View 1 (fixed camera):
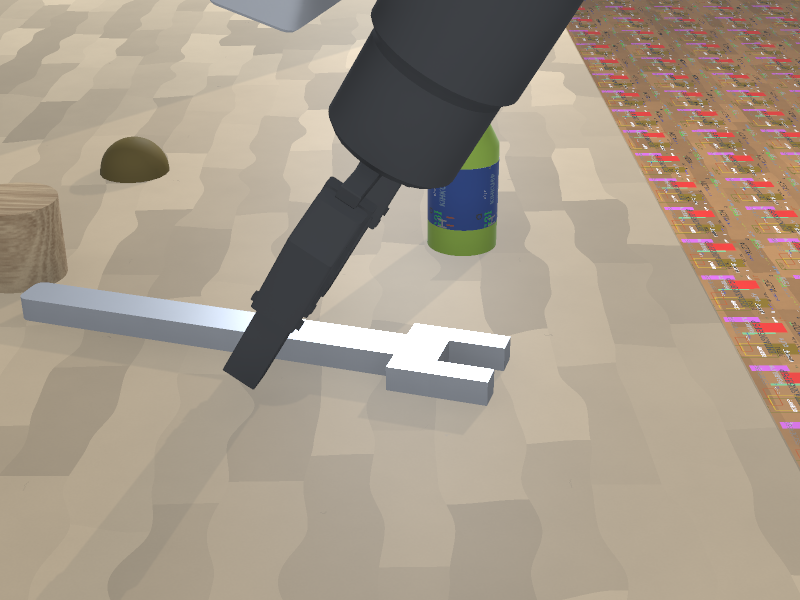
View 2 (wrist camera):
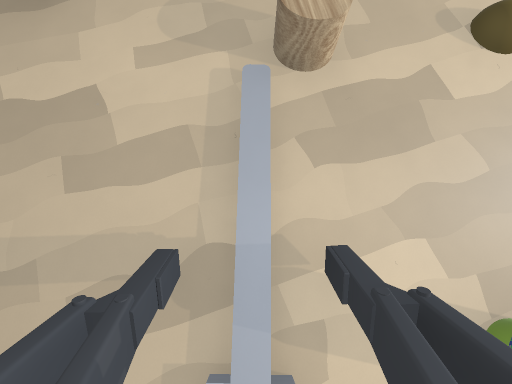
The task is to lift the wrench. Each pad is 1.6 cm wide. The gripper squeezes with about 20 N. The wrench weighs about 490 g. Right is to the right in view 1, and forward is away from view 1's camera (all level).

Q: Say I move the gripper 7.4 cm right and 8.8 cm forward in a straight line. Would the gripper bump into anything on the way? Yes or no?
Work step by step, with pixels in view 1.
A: Path of the gripper's tip: (280, 325) to (436, 248)
Height above the table: 1.2 cm to 1.2 cm
After 3.3 cm, a finger hits the wrench at (319, 342).
Answer: Yes
